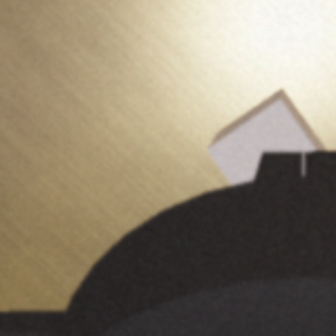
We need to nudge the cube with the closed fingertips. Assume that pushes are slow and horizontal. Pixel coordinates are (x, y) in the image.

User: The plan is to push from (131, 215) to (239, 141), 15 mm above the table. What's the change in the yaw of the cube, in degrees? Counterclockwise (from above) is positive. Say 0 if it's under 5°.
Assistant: -22
